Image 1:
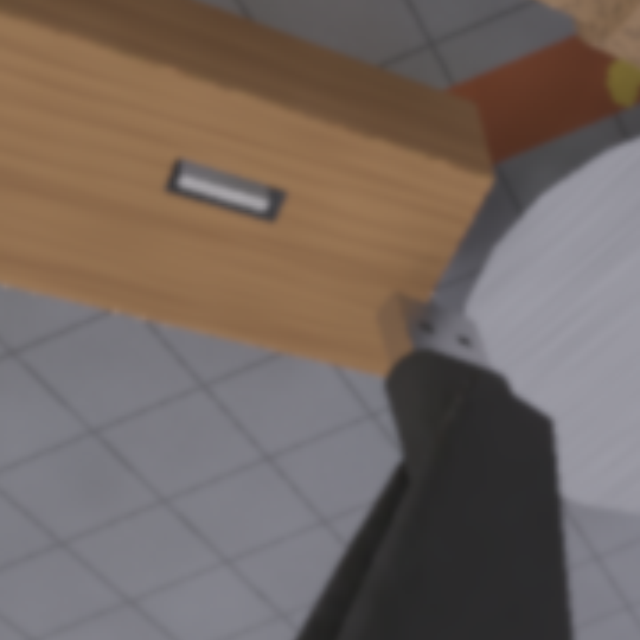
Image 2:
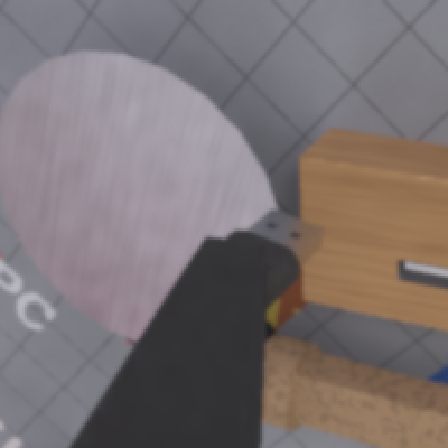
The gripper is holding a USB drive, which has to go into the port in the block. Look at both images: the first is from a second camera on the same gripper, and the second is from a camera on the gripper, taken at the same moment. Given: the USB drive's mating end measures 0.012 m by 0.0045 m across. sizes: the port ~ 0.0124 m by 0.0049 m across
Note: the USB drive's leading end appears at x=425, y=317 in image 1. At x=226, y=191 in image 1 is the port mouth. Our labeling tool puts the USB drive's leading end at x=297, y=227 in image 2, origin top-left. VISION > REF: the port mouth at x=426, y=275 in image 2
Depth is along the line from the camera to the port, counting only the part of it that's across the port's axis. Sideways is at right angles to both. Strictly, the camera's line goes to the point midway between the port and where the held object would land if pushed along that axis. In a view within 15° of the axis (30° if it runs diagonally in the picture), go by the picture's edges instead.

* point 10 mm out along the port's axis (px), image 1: x=227, y=245
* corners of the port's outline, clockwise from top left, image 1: x=176, y=156, x=289, y=191, x=274, y=224, x=162, y=191
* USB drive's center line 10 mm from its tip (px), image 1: x=443, y=371
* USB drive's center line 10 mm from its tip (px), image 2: x=271, y=250
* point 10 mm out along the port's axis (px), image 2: x=411, y=300
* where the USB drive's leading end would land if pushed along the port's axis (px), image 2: x=303, y=220
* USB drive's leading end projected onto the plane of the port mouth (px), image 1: x=422, y=300
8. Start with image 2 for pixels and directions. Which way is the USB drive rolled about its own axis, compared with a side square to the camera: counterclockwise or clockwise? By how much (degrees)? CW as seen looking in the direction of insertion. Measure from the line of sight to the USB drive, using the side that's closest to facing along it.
33.4° counterclockwise
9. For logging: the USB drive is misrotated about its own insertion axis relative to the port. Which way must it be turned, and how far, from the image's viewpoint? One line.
counterclockwise 8.9 degrees
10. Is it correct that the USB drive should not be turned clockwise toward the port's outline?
Yes
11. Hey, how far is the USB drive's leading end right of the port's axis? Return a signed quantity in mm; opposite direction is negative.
-26
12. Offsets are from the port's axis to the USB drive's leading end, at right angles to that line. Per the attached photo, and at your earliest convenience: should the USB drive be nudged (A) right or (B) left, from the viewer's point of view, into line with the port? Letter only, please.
A
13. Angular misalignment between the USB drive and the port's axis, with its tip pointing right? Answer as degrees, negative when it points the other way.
3.9
